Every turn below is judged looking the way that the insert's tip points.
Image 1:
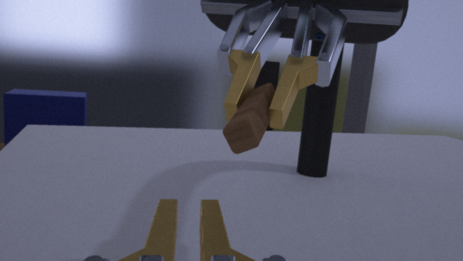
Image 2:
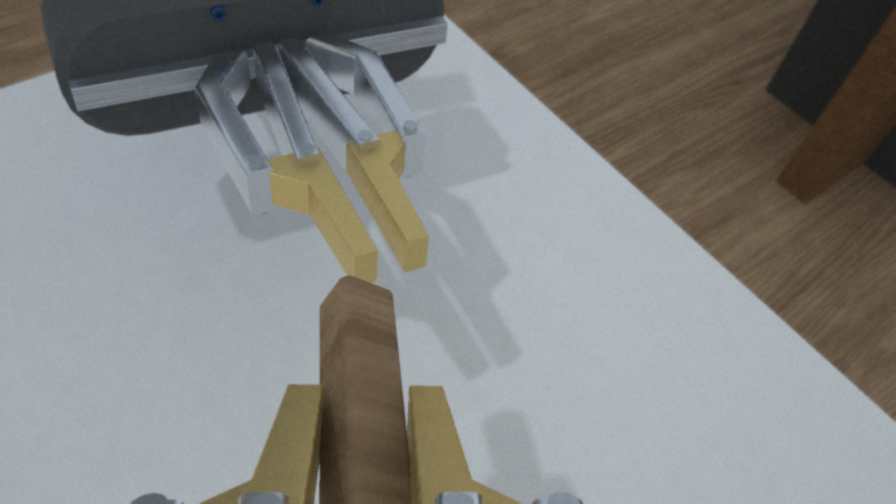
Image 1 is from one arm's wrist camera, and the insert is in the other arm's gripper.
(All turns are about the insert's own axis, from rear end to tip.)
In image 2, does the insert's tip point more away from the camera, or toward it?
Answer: away
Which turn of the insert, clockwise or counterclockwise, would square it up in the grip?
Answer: counterclockwise
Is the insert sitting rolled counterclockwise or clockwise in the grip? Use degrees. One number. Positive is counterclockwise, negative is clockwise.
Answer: -29
